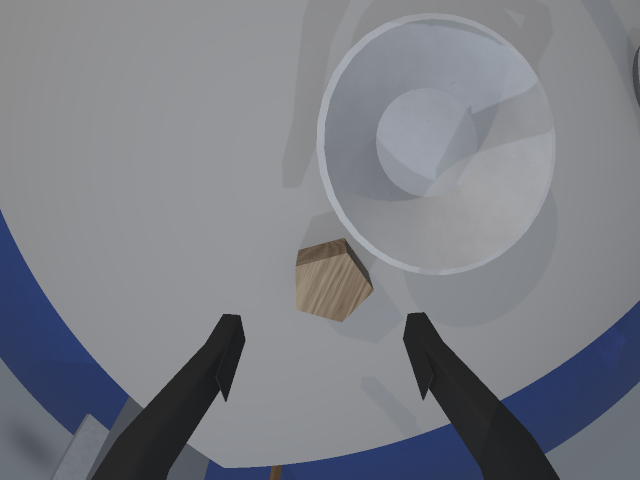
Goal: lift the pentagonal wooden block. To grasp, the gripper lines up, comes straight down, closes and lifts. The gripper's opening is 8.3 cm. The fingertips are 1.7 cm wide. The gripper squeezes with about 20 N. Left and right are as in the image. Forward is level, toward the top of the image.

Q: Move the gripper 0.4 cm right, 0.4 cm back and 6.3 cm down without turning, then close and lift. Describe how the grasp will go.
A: It's held firmly, and lifts cleanly.

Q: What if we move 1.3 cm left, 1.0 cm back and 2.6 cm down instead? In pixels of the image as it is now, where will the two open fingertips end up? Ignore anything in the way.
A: (235, 312) and (371, 312)

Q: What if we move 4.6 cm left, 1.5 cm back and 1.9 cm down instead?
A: (185, 321) and (315, 327)

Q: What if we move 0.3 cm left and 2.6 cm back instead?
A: (244, 362) and (391, 361)

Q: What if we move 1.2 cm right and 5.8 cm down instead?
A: (279, 273) and (400, 272)
